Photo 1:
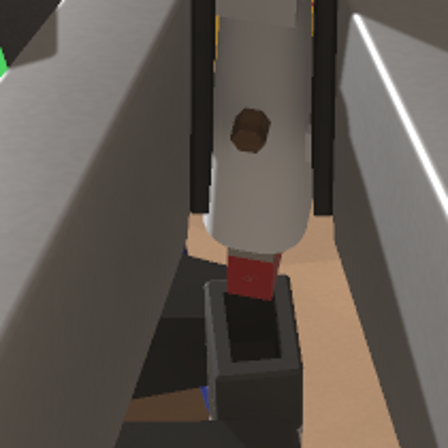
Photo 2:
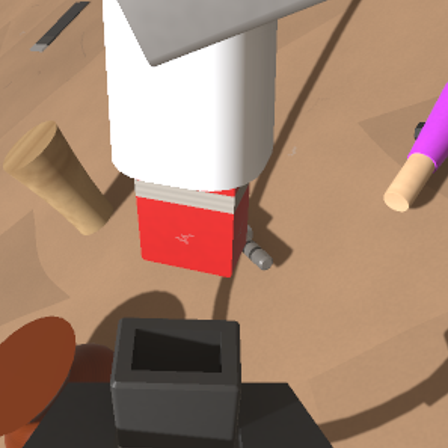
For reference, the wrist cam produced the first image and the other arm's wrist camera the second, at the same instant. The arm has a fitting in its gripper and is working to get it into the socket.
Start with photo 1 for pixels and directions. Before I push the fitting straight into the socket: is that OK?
No. Turn the fitting 17° anticlockwise, as seen from its back end. Shift the fitting 0.13 cm further from the camera. Then slide it straight in.
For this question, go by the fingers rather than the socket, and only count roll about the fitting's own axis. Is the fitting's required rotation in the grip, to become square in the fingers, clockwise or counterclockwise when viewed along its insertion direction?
Counterclockwise
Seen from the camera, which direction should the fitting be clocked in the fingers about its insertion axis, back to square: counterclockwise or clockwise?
counterclockwise
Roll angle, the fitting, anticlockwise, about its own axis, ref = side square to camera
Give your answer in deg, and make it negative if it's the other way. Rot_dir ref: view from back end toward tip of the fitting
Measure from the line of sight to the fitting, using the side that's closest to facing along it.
-9
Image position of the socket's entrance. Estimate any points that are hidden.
(253, 324)
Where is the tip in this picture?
(256, 267)
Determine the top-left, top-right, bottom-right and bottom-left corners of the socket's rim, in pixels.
(223, 292), (273, 287), (283, 357), (231, 362)
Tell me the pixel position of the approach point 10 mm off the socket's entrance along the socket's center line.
(252, 264)
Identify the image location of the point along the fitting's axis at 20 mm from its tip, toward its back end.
(261, 126)
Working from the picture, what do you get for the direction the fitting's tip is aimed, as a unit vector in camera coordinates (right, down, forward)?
[0.00, 0.75, 0.66]
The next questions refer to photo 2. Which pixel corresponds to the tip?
(194, 253)
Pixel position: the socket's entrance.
(177, 349)
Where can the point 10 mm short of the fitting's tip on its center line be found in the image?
(192, 136)
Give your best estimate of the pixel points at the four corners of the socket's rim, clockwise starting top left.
(135, 328), (221, 330), (221, 372), (130, 370)
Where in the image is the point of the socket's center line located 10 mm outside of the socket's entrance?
(176, 268)
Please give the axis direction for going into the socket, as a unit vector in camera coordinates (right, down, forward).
[0.00, 0.66, 0.75]
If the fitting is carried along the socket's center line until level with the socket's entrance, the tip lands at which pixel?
(192, 348)
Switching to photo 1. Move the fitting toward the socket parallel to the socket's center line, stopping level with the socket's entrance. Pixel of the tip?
(257, 336)
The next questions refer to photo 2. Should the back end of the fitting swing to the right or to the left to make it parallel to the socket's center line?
Right
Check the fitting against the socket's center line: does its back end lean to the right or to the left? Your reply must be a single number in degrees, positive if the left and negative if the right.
2
